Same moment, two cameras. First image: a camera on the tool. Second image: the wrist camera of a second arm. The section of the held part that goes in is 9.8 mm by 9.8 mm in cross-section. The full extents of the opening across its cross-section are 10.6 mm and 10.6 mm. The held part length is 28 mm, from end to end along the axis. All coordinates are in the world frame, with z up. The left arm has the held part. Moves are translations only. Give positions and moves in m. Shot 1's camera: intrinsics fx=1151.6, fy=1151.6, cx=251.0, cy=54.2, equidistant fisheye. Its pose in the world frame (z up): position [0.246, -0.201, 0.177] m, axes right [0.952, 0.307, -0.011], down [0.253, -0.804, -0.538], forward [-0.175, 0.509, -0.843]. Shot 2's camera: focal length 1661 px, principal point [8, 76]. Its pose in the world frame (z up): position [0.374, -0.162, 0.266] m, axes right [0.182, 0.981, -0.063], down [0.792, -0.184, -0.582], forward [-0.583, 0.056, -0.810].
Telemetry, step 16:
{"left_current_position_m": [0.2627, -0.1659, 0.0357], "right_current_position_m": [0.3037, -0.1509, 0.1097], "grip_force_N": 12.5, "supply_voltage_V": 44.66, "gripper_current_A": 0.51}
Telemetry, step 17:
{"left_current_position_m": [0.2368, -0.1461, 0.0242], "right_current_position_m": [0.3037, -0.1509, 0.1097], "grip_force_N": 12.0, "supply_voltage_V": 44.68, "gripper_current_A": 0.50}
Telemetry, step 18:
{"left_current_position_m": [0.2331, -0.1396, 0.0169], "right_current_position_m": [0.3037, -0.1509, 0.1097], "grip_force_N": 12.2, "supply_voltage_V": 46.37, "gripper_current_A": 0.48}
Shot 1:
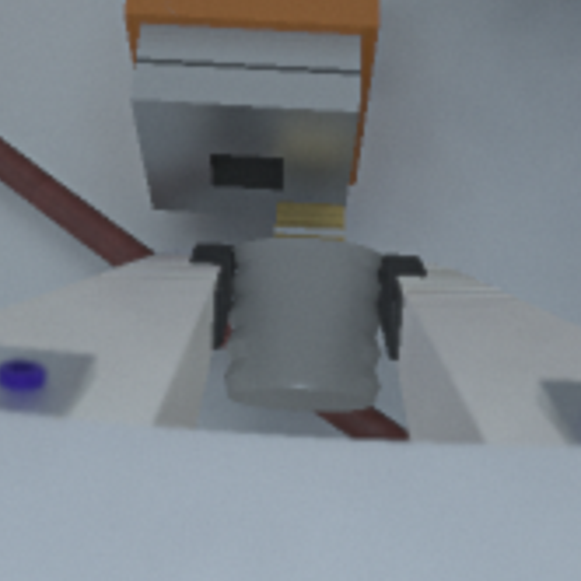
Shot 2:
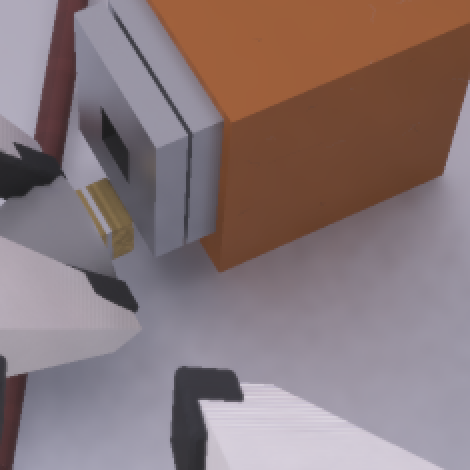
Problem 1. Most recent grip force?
12.2 N
